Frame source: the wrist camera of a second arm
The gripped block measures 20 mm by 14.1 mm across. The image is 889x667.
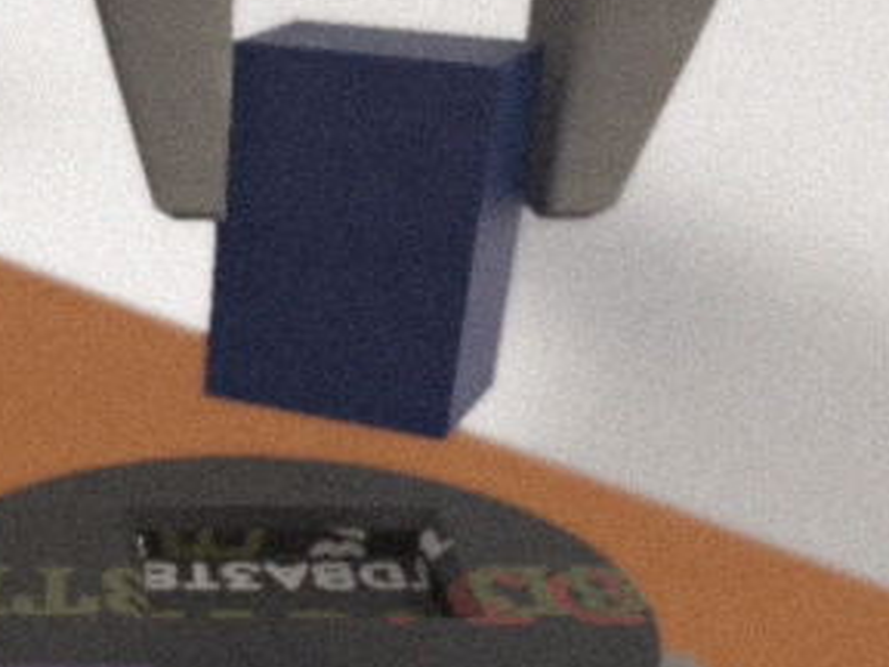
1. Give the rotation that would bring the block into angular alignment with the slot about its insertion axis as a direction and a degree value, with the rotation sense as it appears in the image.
anticlockwise 27 deg
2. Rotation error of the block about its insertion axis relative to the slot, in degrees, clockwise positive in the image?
+27
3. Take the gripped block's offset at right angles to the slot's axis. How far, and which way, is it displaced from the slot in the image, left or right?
3.4 mm right
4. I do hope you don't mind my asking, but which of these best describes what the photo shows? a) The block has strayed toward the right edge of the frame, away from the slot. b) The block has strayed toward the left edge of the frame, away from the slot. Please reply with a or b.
a
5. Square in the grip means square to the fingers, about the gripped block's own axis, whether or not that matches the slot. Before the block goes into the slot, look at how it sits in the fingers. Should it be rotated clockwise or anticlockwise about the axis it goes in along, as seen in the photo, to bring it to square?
It should be rotated anticlockwise.
